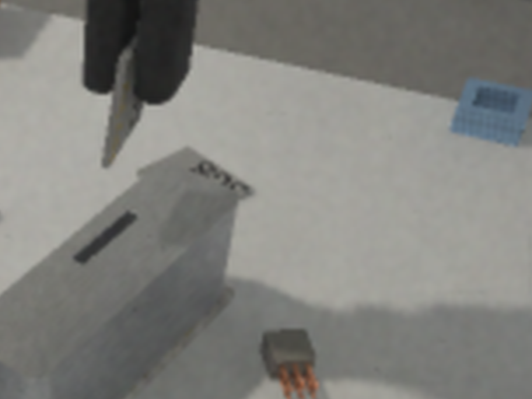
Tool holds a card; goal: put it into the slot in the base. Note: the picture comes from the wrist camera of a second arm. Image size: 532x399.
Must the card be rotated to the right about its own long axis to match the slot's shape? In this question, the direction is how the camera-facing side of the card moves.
No

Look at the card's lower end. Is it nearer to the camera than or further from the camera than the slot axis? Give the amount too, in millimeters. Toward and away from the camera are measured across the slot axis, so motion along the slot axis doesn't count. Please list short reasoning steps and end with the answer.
Leading end at (121, 142), slot at (106, 236)
Gap along the axis ≈ 22.0 mm
Pushed straight in, it lands at (115, 209)
Its miss has a component of 26.8 px further from the camera
Scale that way ≈ 2.31 px/mm
Offset = 26.8 / 2.31 = 11.6 mm
Final answer: 11.6 mm further

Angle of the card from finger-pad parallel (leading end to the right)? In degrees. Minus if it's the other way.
-5

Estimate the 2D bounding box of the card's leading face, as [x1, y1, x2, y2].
[100, 116, 140, 169]

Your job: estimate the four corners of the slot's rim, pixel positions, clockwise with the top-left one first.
(71, 257), (128, 209), (140, 215), (83, 264)

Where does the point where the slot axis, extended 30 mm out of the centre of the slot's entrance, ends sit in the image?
(113, 141)

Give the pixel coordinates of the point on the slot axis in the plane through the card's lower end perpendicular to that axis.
(111, 168)
